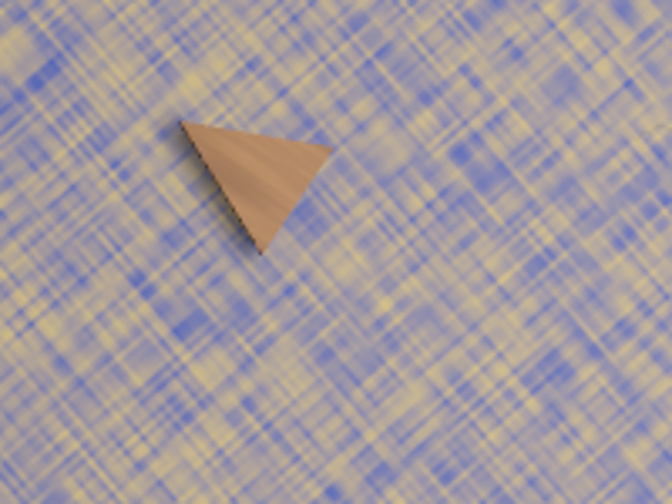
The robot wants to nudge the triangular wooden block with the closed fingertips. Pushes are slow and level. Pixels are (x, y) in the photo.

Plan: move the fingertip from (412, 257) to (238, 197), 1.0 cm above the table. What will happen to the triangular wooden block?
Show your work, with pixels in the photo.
In the photo, it goes mostly left.
The center of mass is at (258, 175).
The push's line passes below the center of mass.
Pushing left, below the center of mass, turns it clockwise.
Answer: It slides, and turns clockwise by about 35° (seen from above).
